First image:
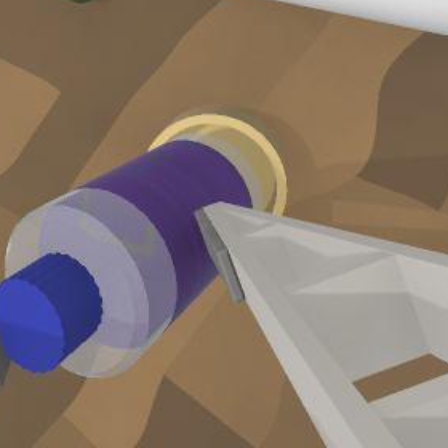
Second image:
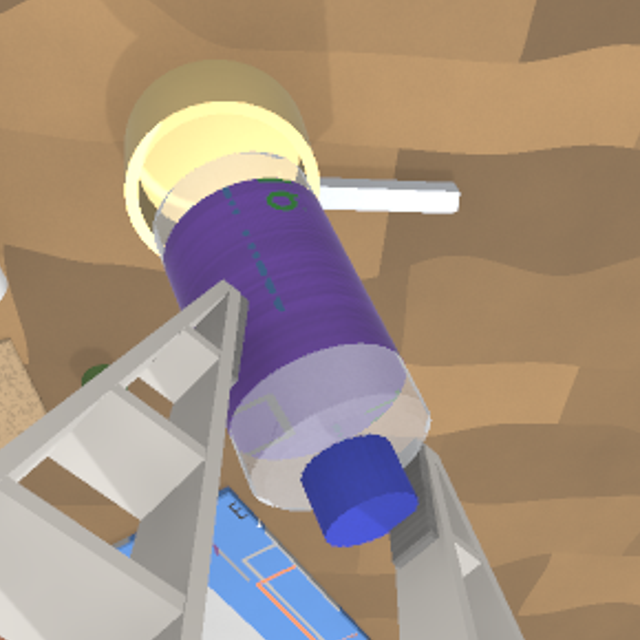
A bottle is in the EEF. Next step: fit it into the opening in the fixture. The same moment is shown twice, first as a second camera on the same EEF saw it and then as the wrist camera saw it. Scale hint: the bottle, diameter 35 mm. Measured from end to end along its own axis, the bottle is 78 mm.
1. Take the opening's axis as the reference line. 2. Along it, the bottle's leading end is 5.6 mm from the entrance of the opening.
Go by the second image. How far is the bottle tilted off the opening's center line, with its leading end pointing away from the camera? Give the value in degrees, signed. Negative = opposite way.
-17

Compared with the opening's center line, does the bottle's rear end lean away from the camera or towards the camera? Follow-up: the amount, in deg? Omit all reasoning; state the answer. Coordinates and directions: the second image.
17° away

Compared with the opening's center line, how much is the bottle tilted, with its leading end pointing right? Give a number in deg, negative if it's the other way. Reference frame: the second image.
-12

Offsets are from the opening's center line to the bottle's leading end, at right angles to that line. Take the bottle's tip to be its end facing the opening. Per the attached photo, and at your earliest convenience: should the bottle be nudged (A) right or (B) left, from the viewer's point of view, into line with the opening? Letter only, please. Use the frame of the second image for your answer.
B

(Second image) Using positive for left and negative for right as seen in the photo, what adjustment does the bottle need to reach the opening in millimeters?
+0.8 mm
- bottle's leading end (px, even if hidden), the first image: (205, 192)
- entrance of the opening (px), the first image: (211, 186)
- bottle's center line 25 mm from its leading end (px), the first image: (164, 223)
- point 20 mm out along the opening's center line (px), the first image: (206, 205)
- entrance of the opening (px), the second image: (223, 193)
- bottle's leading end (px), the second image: (230, 209)
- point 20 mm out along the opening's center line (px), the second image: (231, 241)
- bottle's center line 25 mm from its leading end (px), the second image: (269, 295)
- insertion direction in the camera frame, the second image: [-0.15, -0.63, 0.77]
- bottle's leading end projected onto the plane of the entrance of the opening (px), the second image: (228, 196)
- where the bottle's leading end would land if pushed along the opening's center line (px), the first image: (207, 187)

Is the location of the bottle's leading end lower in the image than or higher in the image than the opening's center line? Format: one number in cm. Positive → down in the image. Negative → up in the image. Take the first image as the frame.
+0.04

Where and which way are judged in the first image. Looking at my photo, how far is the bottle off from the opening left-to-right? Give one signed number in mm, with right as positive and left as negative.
-1.2 mm

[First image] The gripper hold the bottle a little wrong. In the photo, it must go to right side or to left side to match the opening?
Right side
